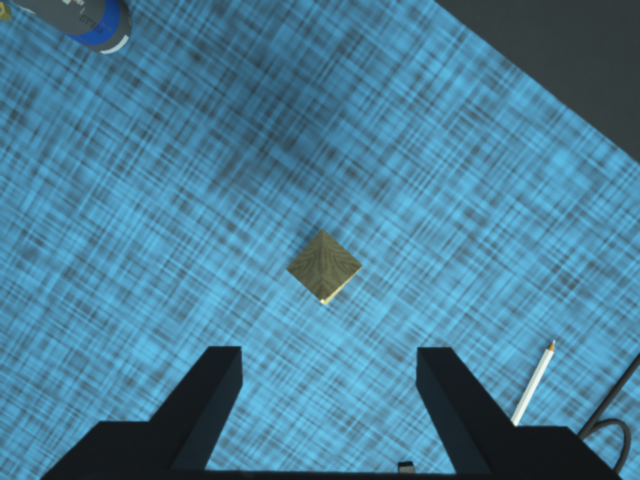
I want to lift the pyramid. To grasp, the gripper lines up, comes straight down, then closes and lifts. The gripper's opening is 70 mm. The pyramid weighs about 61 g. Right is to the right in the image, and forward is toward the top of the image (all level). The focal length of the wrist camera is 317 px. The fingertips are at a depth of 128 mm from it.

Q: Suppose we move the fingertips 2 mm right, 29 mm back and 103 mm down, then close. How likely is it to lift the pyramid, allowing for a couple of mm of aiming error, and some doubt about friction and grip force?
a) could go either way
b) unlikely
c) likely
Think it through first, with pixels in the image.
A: Open fingertips: [284, 328] and [379, 328]
Their height above the table: 78 mm
Way in: clear.
Between the pads: nothing. They close 11 mm to the side of it.
Answer: b

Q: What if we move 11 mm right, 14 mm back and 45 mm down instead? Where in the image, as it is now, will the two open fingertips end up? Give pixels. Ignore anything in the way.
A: [285, 345] and [413, 346]
